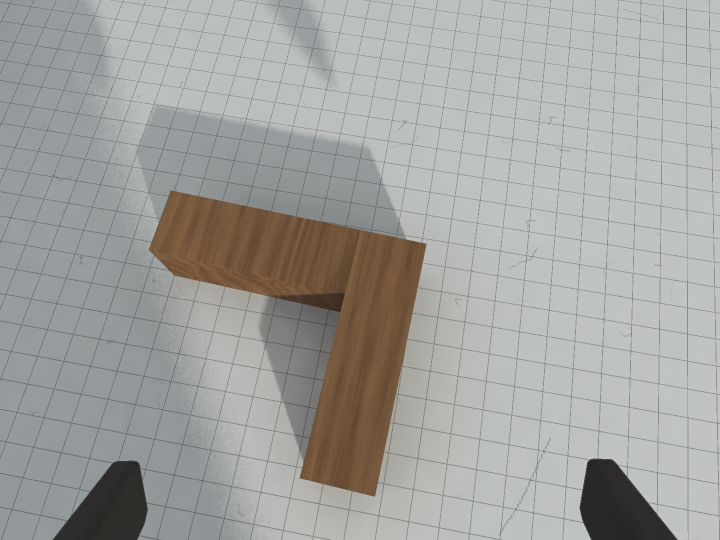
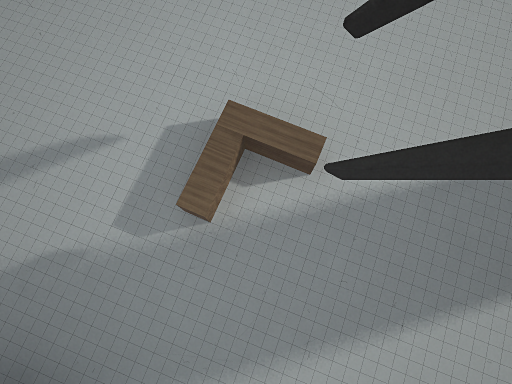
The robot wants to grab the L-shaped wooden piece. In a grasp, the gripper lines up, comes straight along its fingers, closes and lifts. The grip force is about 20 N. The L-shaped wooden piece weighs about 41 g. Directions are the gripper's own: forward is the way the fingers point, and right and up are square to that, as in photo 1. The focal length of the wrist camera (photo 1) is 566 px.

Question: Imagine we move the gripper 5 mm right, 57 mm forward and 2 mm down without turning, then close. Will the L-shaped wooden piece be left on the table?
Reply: Yes

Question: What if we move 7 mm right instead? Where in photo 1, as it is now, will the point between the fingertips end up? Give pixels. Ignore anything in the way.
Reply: (402, 486)

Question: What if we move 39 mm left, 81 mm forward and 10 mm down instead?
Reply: (239, 327)
